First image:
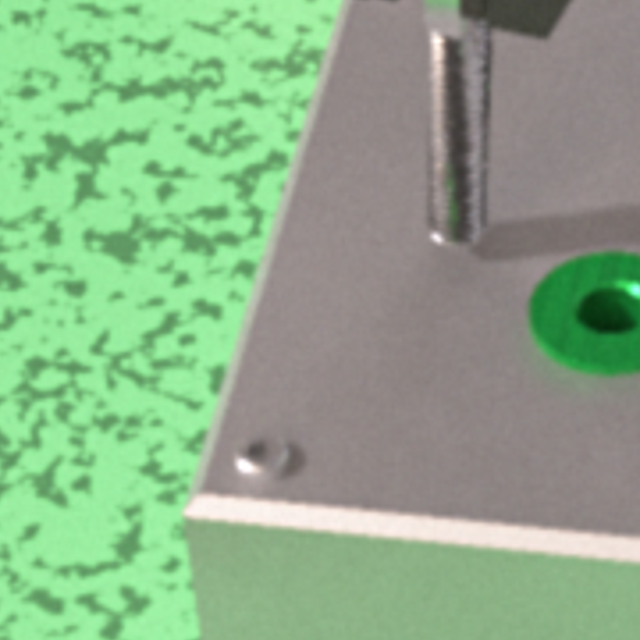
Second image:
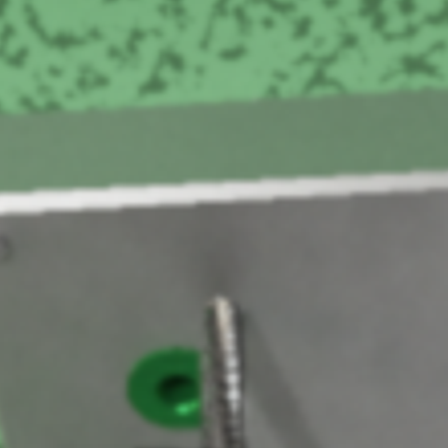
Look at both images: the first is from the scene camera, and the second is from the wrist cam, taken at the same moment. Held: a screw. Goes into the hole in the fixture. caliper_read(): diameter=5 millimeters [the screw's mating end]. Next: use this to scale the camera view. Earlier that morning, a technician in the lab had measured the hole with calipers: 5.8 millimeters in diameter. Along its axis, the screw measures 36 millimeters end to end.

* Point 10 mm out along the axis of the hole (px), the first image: (609, 214)
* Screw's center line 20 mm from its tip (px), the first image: (461, 36)
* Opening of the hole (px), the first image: (611, 307)
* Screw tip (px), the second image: (222, 312)
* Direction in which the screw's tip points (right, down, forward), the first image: [-0.06, 0.62, 0.78]
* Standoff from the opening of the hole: 1.0 mm
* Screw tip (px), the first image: (456, 227)

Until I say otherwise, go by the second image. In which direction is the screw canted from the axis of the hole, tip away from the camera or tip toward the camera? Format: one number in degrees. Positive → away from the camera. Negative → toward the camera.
-4

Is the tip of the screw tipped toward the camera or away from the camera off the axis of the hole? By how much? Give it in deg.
Toward, 4°

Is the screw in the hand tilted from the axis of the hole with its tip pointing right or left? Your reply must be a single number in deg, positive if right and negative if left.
-1

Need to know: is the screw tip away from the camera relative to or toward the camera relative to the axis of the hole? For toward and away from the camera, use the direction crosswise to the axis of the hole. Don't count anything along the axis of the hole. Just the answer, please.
Toward

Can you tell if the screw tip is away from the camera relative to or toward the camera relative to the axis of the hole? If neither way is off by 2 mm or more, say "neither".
Toward
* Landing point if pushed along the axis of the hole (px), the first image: (457, 236)
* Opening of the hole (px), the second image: (178, 392)
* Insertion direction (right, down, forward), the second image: [0.05, -0.58, 0.81]
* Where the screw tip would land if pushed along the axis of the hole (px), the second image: (223, 306)

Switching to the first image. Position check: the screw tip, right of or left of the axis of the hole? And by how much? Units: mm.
Left, 12.5 mm
